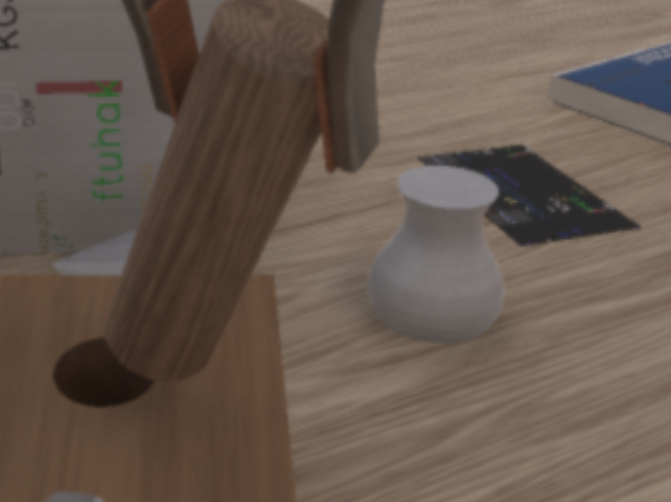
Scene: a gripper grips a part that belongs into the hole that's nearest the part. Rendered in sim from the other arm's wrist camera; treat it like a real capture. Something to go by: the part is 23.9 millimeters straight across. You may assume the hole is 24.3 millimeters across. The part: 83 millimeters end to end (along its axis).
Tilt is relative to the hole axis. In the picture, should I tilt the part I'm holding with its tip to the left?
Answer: No

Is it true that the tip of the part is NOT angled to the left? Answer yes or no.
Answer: no

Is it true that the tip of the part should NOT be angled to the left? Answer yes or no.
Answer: yes

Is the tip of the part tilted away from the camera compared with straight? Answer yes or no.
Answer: yes

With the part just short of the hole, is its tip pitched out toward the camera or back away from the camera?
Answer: Back away from the camera

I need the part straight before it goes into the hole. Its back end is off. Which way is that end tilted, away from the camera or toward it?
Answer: Toward the camera.

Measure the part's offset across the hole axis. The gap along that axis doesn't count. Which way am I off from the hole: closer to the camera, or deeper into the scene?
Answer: Closer to the camera.

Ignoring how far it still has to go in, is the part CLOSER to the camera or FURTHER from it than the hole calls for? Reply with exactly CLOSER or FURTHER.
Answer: CLOSER

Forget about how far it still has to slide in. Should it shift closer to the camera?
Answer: No

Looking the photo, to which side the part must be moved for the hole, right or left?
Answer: Left

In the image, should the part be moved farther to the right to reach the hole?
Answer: No

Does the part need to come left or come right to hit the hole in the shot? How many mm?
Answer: Left, 11.9 mm
